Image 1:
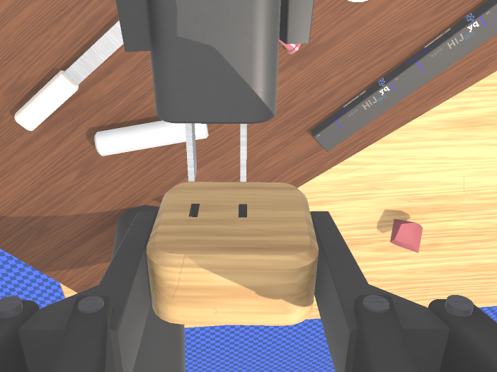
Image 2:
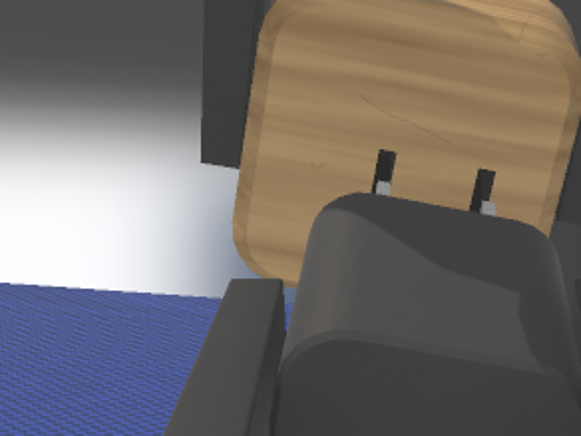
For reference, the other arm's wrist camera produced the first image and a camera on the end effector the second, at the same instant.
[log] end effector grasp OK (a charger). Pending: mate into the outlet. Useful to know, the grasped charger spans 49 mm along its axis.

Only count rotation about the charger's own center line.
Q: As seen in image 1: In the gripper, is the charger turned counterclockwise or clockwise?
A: Clockwise
